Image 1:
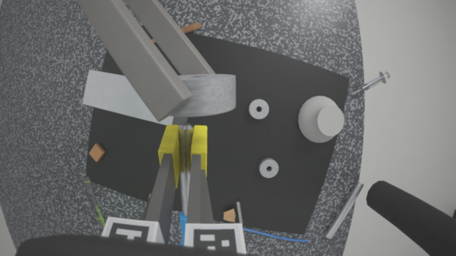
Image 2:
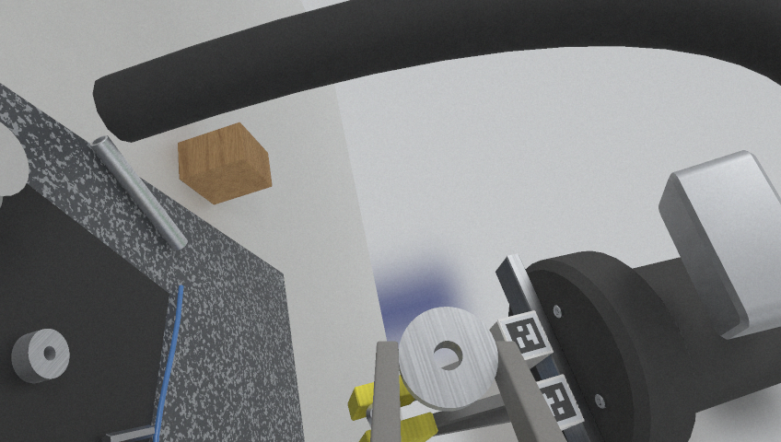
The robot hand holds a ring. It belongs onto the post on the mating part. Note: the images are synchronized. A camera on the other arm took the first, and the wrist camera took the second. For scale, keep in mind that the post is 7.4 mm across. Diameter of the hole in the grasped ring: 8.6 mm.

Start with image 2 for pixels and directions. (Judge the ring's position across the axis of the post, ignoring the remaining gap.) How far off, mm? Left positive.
-21.7 mm

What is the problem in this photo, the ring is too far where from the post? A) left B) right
B

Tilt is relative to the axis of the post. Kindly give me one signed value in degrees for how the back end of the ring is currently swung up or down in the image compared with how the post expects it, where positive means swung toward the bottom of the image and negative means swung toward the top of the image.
+4°

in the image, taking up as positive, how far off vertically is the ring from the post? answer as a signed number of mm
+13.0 mm
